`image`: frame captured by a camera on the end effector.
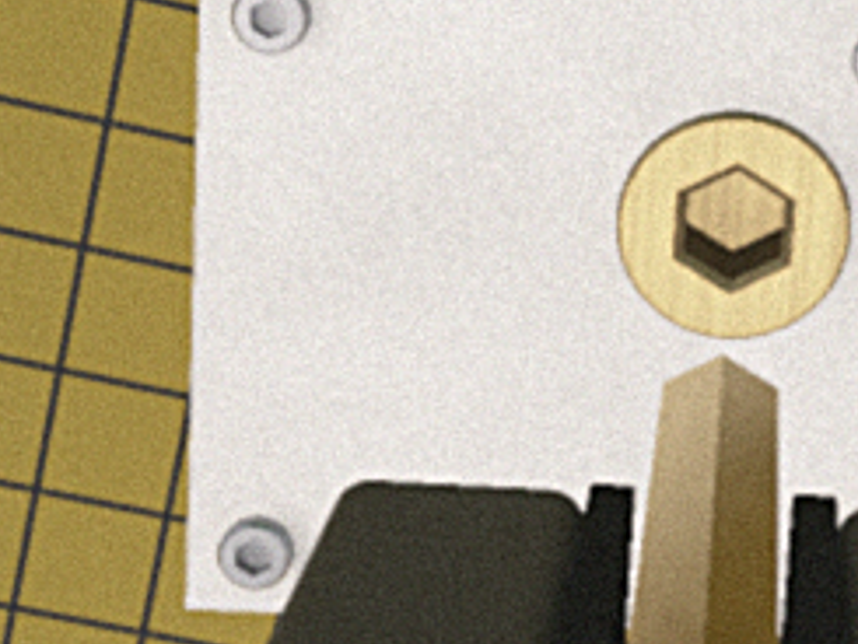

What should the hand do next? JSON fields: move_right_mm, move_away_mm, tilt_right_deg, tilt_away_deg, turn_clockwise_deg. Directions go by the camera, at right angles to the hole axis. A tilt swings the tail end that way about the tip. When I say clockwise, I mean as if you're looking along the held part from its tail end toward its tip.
{"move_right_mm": 0.2, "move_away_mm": -0.3, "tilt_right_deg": 0, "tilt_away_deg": 0, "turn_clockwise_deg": 0}
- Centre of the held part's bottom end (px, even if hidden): (718, 414)
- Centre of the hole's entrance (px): (734, 229)
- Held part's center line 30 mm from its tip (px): (705, 618)
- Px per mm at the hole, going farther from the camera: 12.4
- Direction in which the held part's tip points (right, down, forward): [-0.09, -0.22, 0.97]
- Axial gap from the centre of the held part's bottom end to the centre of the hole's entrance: 41.6 mm
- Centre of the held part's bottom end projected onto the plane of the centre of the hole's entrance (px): (731, 232)
